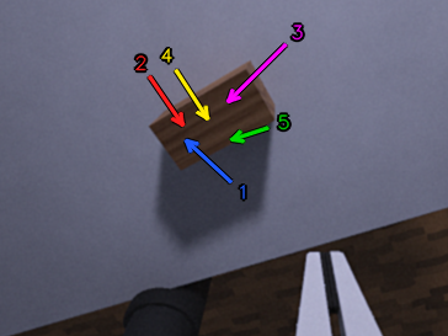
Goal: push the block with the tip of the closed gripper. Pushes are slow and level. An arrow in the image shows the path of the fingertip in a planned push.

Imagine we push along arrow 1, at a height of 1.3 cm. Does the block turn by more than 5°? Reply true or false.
true
